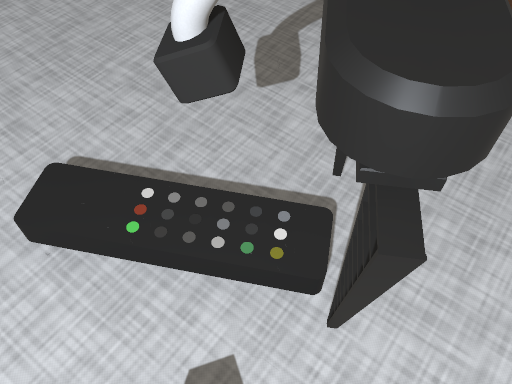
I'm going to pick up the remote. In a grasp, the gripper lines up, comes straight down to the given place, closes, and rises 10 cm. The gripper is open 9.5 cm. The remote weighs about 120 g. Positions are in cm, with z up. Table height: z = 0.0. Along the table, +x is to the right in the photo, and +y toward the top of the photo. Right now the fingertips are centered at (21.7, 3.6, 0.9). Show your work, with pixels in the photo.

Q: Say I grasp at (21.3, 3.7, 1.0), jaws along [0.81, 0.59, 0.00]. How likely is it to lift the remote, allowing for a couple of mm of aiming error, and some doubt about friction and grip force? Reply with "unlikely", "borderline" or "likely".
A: Open fingertips: (260, 283) and (387, 198)
Their height above the table: 1.0 cm
Way in: clear.
The fingers overlap it by 0.9 cm from their tips.
They meet a corner or a slope.
That's too steep for friction to hold.
Answer: unlikely
